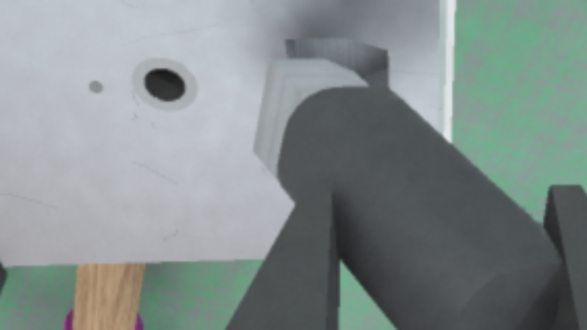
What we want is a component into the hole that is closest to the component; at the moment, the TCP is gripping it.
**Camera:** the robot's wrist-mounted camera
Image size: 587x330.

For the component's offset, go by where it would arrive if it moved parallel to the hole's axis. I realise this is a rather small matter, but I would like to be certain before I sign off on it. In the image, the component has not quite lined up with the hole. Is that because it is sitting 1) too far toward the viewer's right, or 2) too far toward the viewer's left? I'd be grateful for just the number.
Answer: 2
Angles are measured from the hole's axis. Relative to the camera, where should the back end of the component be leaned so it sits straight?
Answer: Away from the camera
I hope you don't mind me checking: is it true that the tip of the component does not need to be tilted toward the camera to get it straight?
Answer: No
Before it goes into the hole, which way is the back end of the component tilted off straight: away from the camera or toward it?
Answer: The back end is tilted 7° toward the camera.
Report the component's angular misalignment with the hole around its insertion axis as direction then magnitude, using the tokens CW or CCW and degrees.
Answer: CW 19
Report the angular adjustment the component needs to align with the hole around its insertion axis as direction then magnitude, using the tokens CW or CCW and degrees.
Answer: CCW 19
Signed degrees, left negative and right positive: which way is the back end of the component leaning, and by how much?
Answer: +29°
